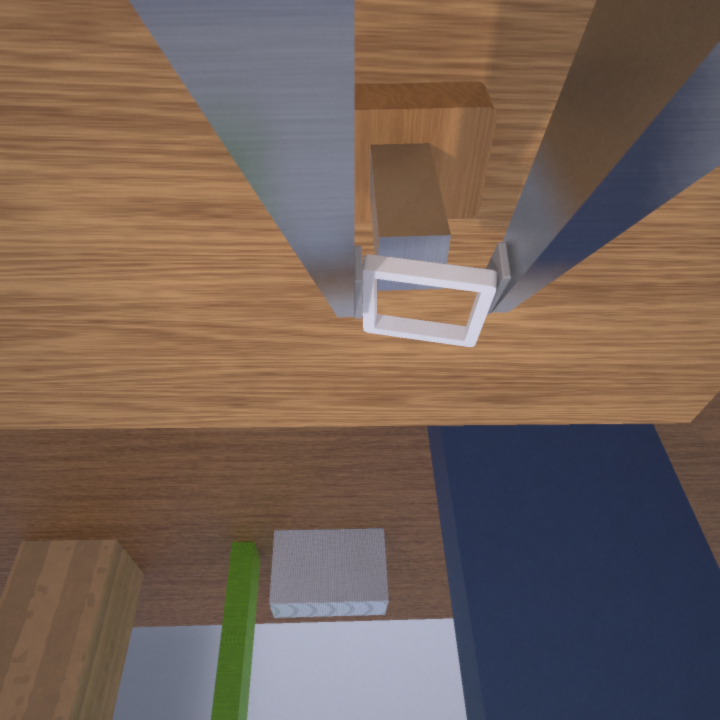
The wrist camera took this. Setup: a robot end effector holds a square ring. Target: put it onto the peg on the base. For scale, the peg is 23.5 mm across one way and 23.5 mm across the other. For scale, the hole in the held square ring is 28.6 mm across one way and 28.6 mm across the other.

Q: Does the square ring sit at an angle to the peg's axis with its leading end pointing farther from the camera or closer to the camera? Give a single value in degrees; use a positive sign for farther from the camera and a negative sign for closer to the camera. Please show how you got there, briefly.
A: If it were straight, the square ring would be seen about 44° from end-on
It's seen about 58° from end-on
Its rear end leans 58 - 44 = 14° farther from the camera, so its leading end points closer to the camera
=> -14
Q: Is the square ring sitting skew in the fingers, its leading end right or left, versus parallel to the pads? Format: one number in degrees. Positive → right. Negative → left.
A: +12
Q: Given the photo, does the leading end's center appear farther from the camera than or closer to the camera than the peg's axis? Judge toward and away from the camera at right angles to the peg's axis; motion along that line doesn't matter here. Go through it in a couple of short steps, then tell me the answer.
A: Leading end at [424, 296], peg at [412, 264]
Gap along the axis ≈ 26.9 mm
Pushed straight on, it lands at [415, 239]
Its miss has a component of 23.3 px closer to the camera
Scale that way ≈ 2.35 px/mm
Offset = 23.3 / 2.35 = 9.9 mm
=> closer
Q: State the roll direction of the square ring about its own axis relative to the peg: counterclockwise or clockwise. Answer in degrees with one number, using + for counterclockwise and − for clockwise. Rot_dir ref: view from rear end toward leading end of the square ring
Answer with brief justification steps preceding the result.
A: Across its leading end, its midline runs from [365, 288] to [486, 304]
Matched to the peg, that would run from [365, 288] to [486, 304]
So it's rolled about 0°
=> 0
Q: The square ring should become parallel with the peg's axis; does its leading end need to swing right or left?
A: left
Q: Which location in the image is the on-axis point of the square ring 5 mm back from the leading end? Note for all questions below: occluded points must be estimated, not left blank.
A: [422, 311]
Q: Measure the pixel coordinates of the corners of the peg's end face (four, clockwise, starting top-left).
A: [378, 237], [450, 235], [442, 288], [377, 290]
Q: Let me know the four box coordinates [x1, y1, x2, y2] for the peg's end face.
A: [377, 235, 450, 290]
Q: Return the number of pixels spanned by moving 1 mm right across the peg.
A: 2.9
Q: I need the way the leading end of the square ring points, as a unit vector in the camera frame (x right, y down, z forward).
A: [0.17, -0.90, 0.41]
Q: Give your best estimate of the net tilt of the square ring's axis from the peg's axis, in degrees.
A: 19 degrees
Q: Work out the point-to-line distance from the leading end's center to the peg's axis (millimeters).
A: 10.2 mm
